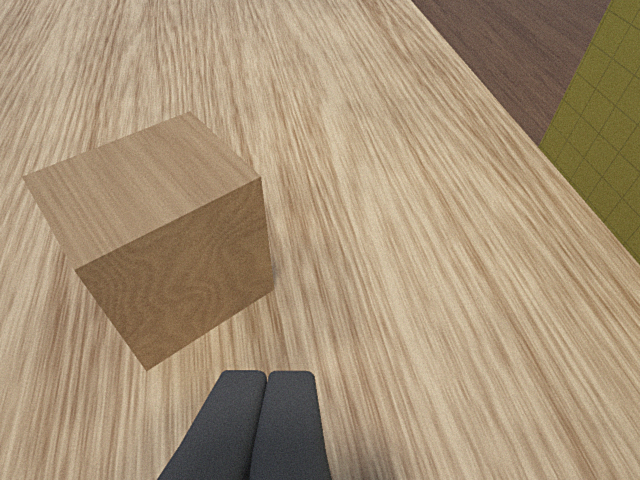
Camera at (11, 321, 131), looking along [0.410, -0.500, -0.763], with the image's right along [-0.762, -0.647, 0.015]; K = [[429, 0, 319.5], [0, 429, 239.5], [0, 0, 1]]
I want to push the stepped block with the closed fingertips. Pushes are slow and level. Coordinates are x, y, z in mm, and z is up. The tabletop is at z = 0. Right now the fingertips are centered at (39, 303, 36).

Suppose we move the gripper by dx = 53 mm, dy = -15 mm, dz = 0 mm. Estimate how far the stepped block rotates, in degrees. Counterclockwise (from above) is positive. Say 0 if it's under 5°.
0

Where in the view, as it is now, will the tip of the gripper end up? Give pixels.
(173, 249)

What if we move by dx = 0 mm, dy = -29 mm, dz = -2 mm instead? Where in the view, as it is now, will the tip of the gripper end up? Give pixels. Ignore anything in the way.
(349, 328)

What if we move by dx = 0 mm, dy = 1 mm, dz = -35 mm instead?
(275, 458)

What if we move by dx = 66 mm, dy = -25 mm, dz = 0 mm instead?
(172, 208)

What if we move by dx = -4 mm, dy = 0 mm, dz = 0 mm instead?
(280, 426)
